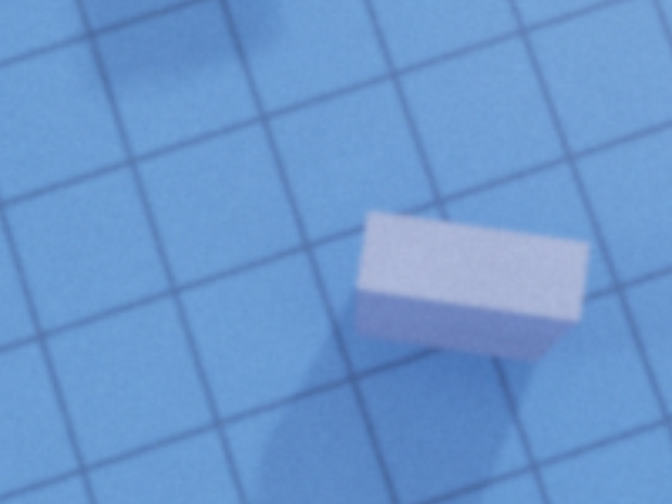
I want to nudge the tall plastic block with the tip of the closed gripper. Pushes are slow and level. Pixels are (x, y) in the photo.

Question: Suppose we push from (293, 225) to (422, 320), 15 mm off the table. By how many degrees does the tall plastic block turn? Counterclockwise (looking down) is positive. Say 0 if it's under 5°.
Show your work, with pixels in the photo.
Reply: In the photo, it goes mostly right.
The center of mass is at (461, 293). Projected to the push's height, it's at (453, 310).
The push's line passes below the center of mass.
Pushing right, below the center of mass, turns it counterclockwise.
Answer: 16
